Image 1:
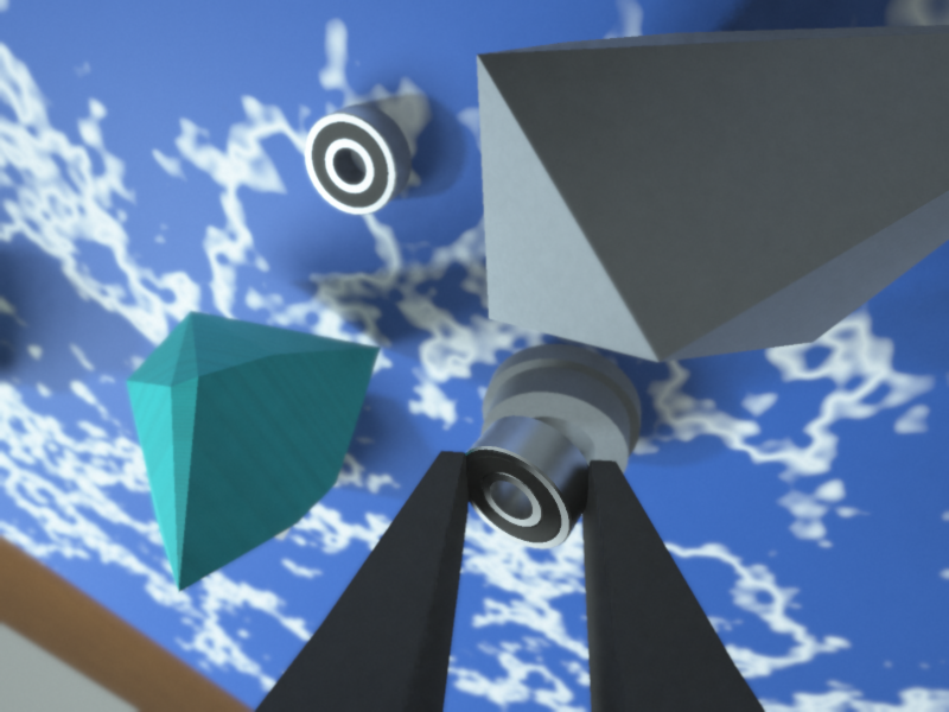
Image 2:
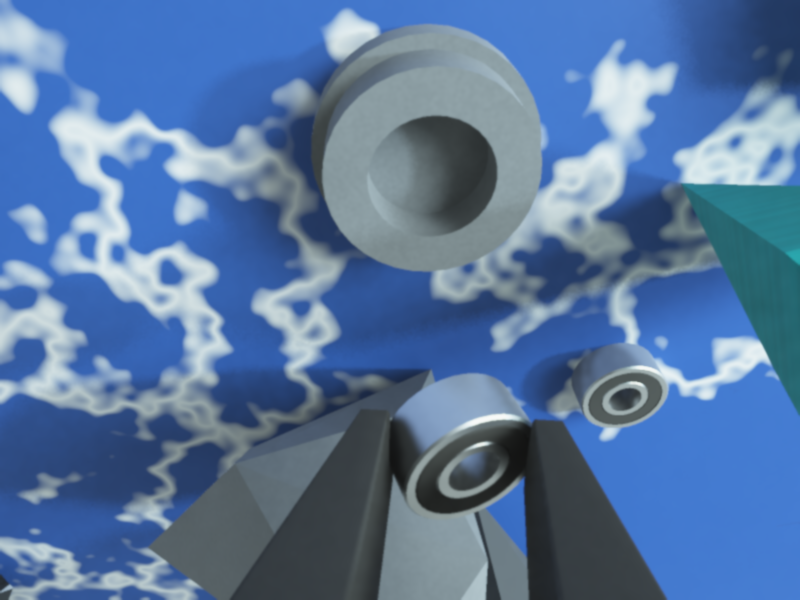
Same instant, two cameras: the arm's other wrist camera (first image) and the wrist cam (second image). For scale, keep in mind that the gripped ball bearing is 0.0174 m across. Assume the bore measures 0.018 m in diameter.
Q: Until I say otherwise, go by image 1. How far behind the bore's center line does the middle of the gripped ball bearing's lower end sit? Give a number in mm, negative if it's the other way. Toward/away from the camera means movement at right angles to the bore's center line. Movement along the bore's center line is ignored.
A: -21.7
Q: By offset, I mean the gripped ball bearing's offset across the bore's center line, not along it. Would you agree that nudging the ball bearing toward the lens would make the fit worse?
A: Yes
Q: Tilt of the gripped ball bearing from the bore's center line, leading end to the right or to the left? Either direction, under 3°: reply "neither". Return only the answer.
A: Right
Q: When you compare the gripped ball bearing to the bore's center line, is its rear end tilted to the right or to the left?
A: Left
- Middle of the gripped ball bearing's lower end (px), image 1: [536, 466]
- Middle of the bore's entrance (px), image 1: [551, 450]
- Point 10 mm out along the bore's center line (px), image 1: [543, 487]
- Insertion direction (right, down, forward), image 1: [0.28, -0.56, 0.78]
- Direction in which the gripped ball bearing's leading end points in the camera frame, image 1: [0.54, -0.49, 0.68]
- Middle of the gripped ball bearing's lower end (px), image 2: [448, 426]
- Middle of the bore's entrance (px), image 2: [432, 179]
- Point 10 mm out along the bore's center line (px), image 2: [441, 214]
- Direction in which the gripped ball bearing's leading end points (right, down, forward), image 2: [-0.35, -0.56, 0.75]
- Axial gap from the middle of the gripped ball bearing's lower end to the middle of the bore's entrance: 25.1 mm
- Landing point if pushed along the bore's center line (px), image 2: [428, 306]
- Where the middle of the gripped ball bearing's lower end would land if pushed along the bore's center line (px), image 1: [561, 365]
